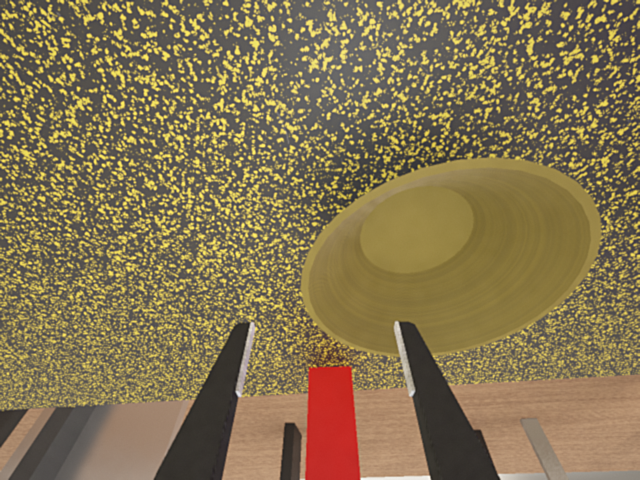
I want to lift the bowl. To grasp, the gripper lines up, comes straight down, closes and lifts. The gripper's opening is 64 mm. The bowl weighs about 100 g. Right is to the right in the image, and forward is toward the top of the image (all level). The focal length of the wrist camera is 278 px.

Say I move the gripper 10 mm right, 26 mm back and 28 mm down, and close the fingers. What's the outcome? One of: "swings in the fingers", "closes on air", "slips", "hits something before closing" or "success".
swings in the fingers
